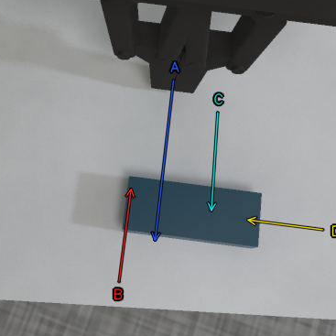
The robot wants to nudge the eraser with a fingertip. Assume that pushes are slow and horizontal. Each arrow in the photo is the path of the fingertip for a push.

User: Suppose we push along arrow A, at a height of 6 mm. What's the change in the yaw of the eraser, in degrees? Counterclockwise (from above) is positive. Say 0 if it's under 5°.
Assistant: 46
